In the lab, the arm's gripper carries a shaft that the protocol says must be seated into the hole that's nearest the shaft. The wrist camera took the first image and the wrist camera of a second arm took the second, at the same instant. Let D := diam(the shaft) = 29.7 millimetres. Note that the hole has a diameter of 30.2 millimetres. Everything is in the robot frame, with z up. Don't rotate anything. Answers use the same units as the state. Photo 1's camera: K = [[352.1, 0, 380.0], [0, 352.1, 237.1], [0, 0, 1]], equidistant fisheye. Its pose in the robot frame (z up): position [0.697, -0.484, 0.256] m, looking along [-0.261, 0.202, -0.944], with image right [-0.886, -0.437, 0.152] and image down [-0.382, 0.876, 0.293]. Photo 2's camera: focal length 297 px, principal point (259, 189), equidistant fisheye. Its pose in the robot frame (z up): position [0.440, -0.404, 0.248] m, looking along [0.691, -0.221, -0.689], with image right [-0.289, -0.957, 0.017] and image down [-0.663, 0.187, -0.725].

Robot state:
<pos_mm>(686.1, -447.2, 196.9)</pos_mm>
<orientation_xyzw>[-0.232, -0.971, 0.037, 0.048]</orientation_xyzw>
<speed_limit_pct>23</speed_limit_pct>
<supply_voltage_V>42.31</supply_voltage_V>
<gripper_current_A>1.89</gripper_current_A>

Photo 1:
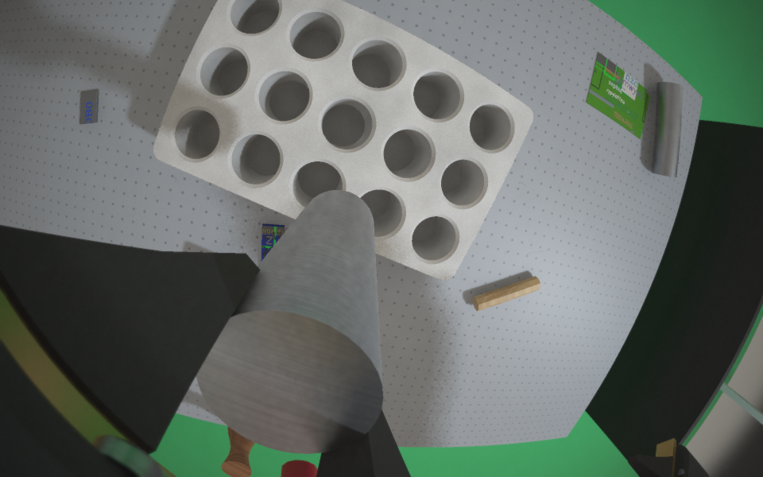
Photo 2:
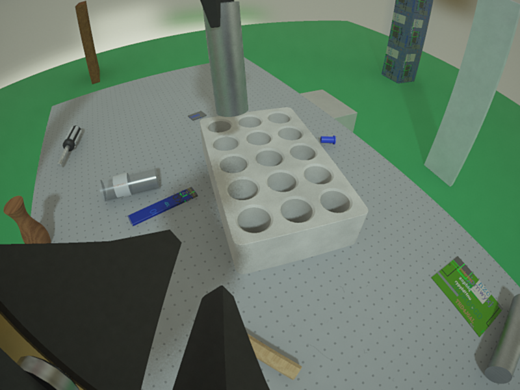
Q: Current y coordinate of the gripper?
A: -447.2 mm

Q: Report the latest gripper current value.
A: 1.89 A
